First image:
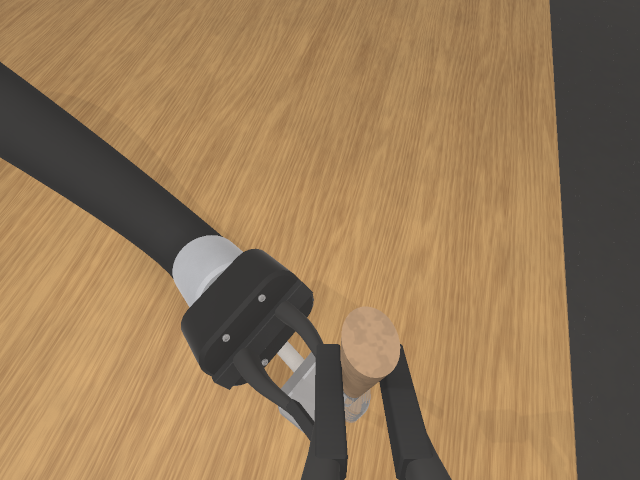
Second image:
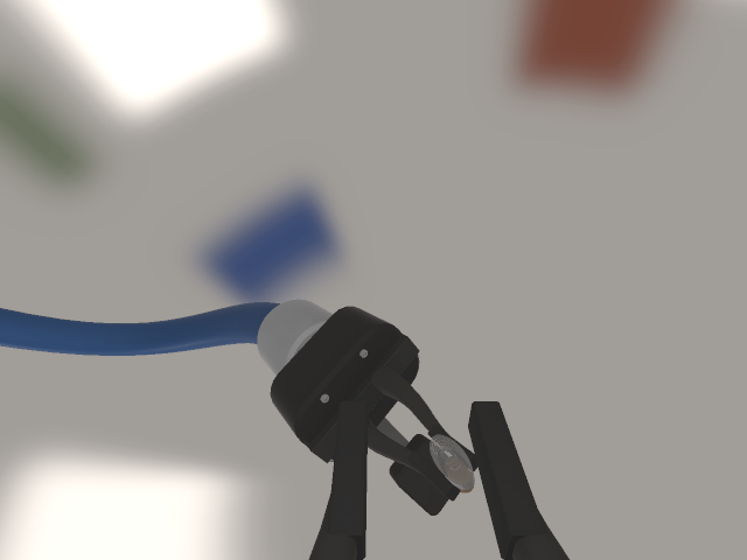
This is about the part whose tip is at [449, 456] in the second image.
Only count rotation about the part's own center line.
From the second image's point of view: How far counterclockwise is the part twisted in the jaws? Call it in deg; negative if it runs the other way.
-11

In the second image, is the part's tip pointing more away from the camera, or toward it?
Toward

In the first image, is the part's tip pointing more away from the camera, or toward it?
Away

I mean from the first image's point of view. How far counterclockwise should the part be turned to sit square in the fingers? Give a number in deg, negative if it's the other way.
-11

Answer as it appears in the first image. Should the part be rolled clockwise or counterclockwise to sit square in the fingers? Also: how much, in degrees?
11 degrees clockwise

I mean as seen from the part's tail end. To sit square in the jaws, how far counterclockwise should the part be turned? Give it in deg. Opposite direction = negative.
-11
